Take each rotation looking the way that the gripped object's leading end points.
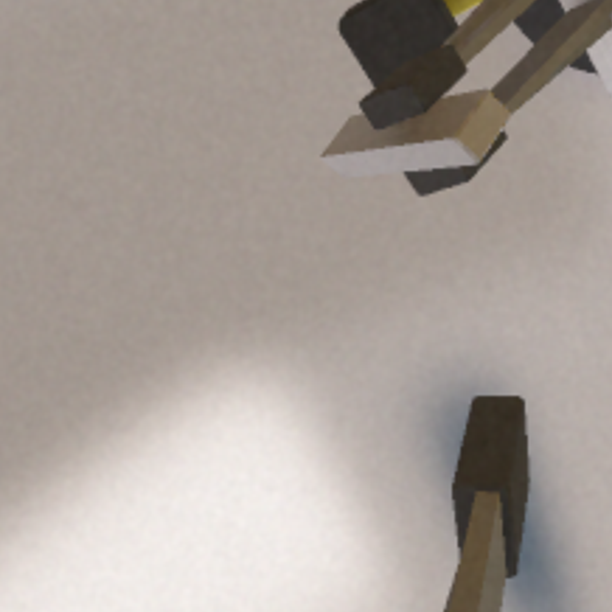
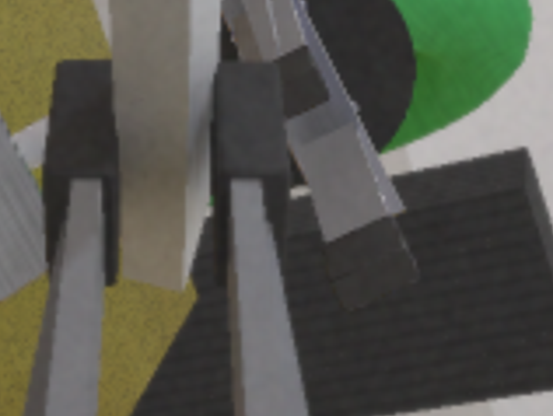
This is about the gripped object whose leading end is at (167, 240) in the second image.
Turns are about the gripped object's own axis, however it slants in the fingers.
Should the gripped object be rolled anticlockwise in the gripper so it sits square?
yes
